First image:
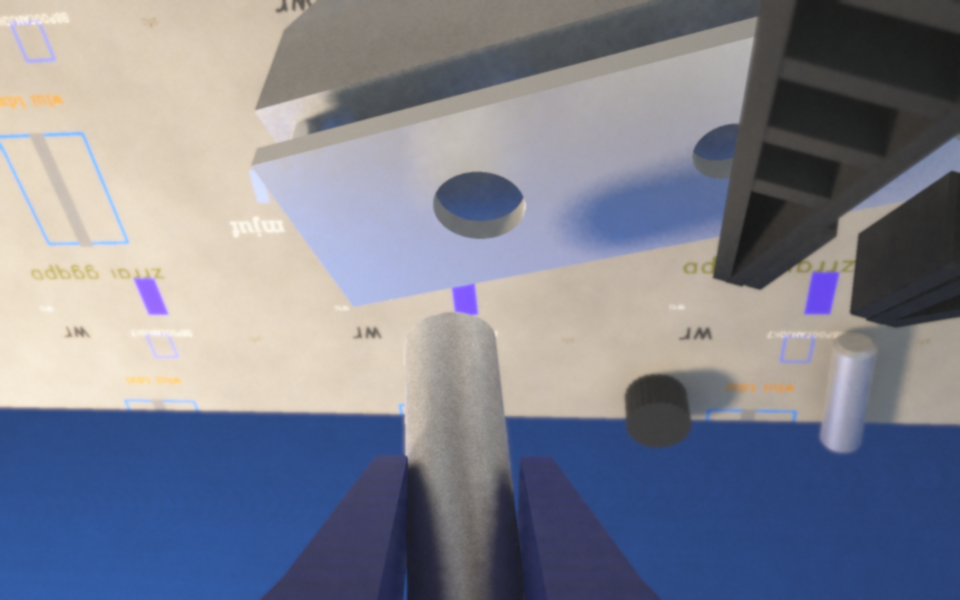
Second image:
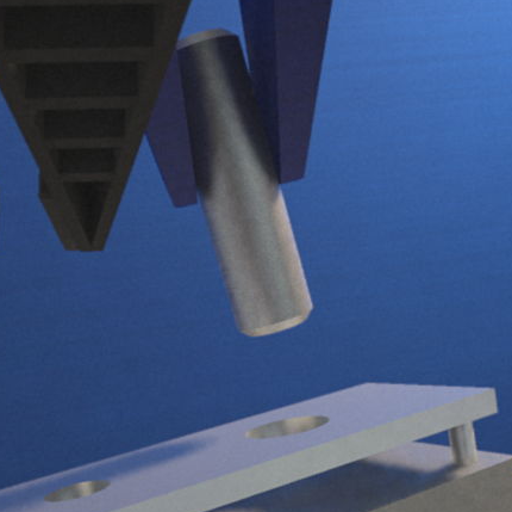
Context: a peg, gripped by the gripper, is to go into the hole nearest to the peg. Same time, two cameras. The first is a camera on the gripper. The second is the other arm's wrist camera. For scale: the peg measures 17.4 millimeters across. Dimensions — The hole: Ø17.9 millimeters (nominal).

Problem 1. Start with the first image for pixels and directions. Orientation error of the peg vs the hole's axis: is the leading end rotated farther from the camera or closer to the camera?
farther
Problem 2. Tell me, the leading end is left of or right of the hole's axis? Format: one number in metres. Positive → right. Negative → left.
-0.004
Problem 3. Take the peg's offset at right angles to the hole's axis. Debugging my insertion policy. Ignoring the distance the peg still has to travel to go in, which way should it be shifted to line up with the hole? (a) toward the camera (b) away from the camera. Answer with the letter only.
a
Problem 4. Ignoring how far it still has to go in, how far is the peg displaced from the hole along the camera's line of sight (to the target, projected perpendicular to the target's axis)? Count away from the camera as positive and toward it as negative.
+15 mm
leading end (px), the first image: [450, 334]
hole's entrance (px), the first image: [479, 206]
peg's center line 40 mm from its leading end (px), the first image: [462, 533]
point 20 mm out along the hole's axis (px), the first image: [475, 286]
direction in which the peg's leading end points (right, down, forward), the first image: [-0.07, -0.73, 0.68]
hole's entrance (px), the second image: [287, 426]
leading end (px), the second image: [277, 326]
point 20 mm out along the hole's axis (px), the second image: [269, 332]
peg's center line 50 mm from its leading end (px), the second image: [211, 96]
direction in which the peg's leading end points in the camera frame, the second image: [0.29, 0.92, 0.26]
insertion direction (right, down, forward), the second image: [0.19, 0.96, 0.20]
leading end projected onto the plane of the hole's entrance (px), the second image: [293, 412]
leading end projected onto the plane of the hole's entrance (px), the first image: [455, 258]
